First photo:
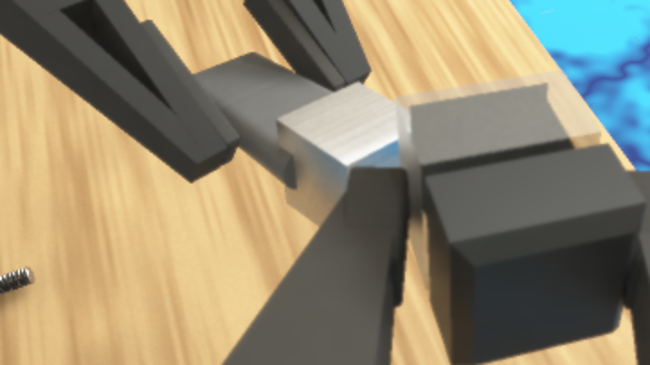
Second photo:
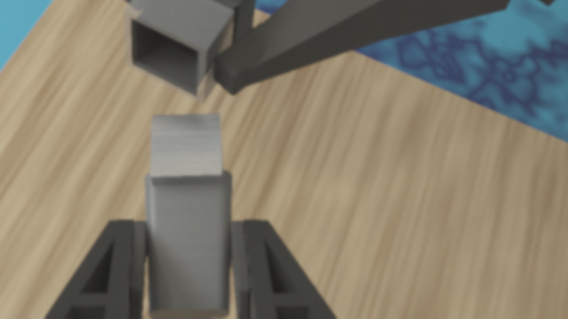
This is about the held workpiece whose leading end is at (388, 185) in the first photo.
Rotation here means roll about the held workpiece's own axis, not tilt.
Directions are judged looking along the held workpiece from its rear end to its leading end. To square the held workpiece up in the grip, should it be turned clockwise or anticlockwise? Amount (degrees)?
Clockwise, 4°
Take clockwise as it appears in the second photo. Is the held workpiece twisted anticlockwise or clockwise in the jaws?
Anticlockwise
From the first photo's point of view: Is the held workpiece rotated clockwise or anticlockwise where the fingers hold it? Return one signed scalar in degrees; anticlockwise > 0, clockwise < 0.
-4
